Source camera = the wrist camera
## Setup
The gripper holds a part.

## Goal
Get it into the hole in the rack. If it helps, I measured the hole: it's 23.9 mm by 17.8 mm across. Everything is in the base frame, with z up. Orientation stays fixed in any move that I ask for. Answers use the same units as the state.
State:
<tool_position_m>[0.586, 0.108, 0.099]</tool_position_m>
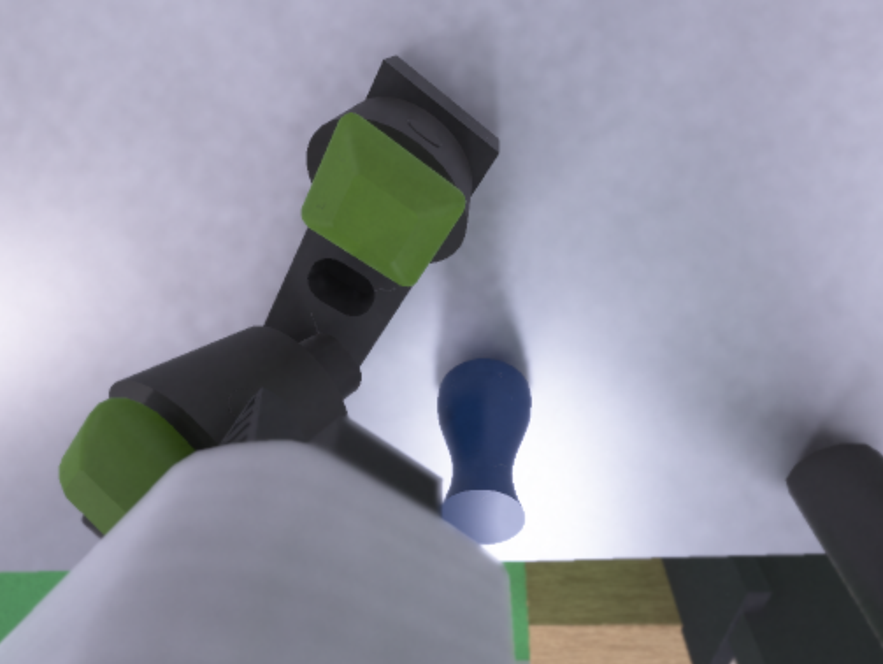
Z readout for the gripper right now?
0.099
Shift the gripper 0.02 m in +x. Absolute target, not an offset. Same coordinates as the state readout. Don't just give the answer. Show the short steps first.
Now at [0.586, 0.108, 0.099]
Move by [0.020, 0.000, 0.000]
x: 0.586 + 0.020 = 0.606
y: 0.108 + 0.000 = 0.108
z: 0.099 + 0.000 = 0.099
So: [0.606, 0.108, 0.099]
